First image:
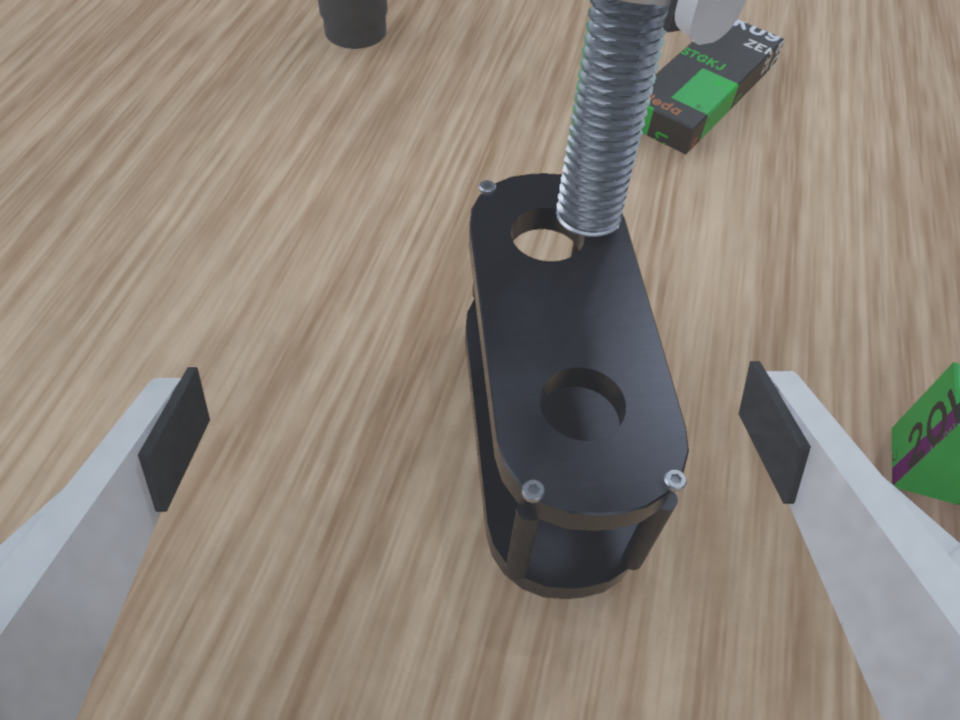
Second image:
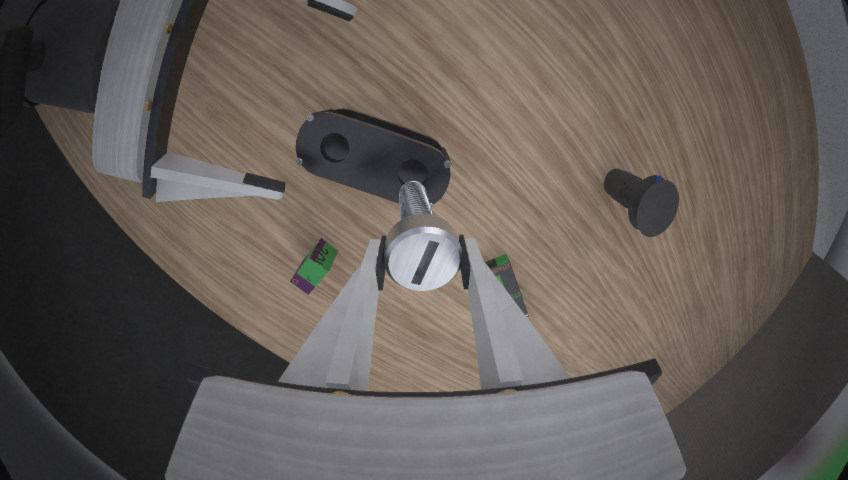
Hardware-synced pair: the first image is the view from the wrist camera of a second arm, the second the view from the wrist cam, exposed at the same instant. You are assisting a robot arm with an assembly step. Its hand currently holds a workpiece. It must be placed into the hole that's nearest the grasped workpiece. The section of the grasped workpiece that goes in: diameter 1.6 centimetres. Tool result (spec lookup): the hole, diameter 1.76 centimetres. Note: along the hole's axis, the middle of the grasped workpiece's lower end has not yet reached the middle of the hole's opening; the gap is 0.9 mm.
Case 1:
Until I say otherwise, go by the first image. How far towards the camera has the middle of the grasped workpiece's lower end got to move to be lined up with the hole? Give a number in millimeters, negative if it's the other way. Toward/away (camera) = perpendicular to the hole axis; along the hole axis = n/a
6.6
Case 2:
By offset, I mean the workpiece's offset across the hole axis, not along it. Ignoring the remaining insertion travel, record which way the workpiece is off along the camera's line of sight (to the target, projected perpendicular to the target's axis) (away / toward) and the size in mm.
Away, 6.6 mm
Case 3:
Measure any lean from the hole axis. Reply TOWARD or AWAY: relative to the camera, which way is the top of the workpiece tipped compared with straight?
AWAY
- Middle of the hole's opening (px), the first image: x=547, y=233
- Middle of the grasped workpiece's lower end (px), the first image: x=587, y=217
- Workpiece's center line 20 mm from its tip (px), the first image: x=602, y=145
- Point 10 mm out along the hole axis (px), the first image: x=552, y=202
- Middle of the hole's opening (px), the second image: x=412, y=174
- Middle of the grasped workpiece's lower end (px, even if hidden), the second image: x=412, y=192
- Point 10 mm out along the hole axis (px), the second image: x=412, y=179
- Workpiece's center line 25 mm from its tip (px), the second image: x=415, y=211
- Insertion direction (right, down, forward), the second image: [-0.01, -0.45, 0.89]
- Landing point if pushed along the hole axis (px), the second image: x=412, y=192
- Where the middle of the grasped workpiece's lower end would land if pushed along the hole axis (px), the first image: x=587, y=220
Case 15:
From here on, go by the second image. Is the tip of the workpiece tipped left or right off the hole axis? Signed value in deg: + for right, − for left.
-5
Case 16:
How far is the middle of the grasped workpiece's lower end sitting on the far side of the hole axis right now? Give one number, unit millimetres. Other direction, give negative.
10.9
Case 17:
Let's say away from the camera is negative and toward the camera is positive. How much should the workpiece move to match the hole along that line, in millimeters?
+10.9 mm
